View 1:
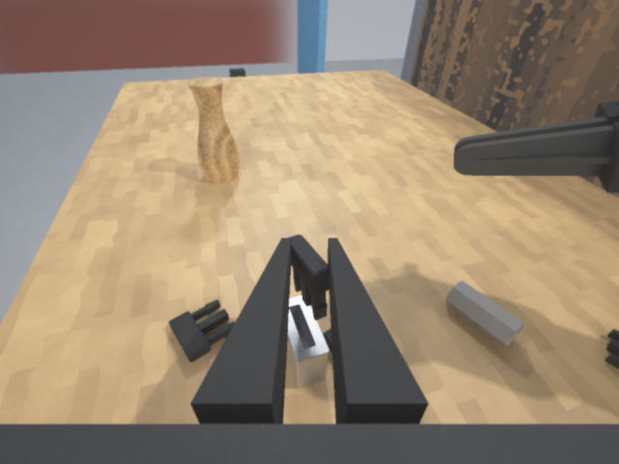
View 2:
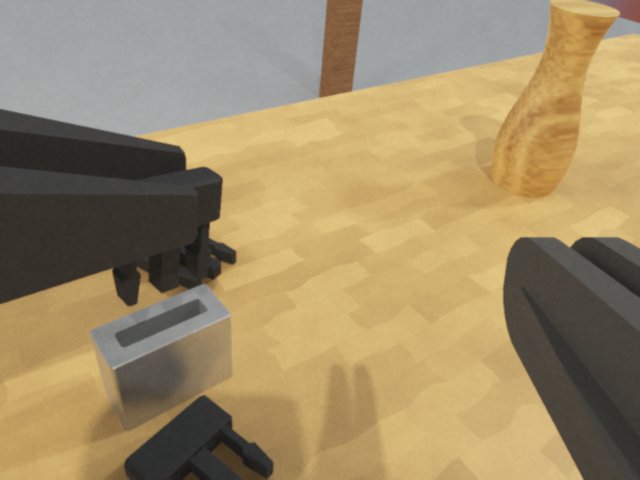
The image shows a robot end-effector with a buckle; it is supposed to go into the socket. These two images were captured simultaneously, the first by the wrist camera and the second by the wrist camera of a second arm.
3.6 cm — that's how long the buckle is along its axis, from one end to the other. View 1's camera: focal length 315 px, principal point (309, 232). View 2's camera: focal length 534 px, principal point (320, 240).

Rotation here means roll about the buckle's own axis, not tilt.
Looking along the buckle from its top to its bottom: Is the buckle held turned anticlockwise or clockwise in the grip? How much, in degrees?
Anticlockwise, 26°
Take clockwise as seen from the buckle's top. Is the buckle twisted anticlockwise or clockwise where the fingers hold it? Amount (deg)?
Anticlockwise, 26°
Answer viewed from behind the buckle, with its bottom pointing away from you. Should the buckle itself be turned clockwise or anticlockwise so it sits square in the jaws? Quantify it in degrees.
Clockwise, 26°
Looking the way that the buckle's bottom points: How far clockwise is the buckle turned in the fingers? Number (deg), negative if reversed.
-26
